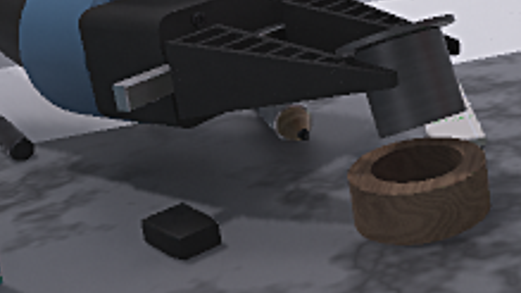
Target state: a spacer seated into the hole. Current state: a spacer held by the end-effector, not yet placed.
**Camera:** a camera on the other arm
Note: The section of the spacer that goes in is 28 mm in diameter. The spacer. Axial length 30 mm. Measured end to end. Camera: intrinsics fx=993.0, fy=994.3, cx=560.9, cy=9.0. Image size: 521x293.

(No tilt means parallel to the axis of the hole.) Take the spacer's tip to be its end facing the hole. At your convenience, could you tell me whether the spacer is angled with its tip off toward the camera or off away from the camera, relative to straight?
Toward
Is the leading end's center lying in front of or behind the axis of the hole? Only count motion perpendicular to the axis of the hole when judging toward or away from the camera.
Behind
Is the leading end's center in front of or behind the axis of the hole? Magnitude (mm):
Behind, 5 mm
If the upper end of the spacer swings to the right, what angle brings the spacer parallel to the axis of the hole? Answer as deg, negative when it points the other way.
10
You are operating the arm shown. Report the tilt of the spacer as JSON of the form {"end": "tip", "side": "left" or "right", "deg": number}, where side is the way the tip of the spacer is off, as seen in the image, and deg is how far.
{"end": "tip", "side": "right", "deg": 10}
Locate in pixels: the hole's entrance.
[416, 163]
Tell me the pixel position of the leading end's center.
[423, 124]
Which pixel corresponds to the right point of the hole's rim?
[462, 156]
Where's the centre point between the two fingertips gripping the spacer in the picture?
[427, 63]
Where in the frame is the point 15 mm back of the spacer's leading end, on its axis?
[409, 78]
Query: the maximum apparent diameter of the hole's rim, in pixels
93 px
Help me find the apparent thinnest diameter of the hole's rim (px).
36 px
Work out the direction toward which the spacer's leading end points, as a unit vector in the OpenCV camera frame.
[0.31, 0.95, -0.05]
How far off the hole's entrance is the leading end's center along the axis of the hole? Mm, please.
10 mm
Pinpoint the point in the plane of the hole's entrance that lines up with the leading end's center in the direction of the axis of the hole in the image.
[427, 155]
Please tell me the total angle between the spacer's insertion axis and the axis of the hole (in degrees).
22°
